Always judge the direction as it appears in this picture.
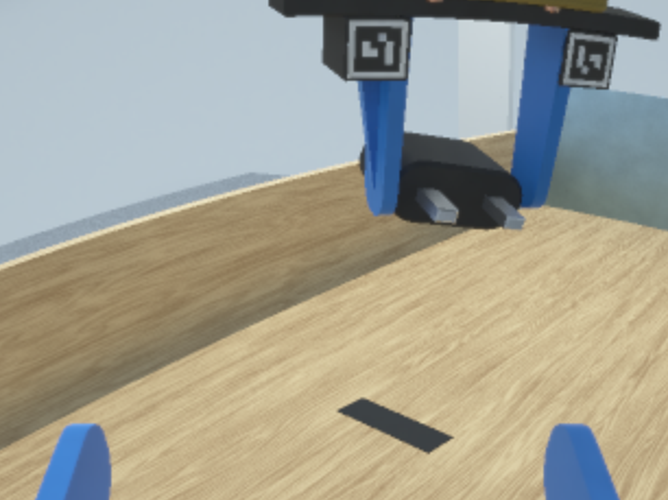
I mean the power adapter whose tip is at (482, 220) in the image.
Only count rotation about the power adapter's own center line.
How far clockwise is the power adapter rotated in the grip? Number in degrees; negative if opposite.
8.9

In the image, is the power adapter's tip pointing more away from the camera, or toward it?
Toward

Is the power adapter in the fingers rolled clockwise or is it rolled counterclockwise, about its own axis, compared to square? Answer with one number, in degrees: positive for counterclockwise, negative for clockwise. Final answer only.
-8.9
